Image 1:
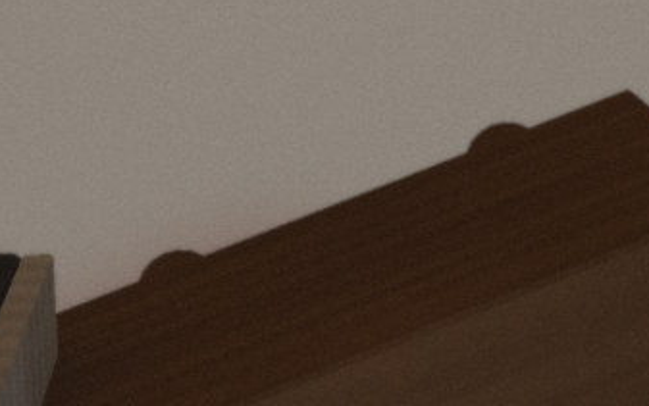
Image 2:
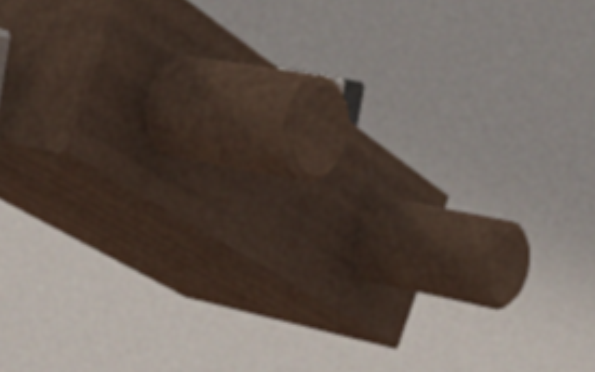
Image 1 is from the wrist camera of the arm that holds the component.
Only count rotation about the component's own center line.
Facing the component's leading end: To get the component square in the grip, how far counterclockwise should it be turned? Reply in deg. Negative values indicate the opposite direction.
+18.4

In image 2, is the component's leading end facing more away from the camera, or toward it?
toward

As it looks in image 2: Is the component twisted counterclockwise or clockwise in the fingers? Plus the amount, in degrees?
clockwise, 18.4 degrees

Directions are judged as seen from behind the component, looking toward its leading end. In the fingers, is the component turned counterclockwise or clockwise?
counterclockwise
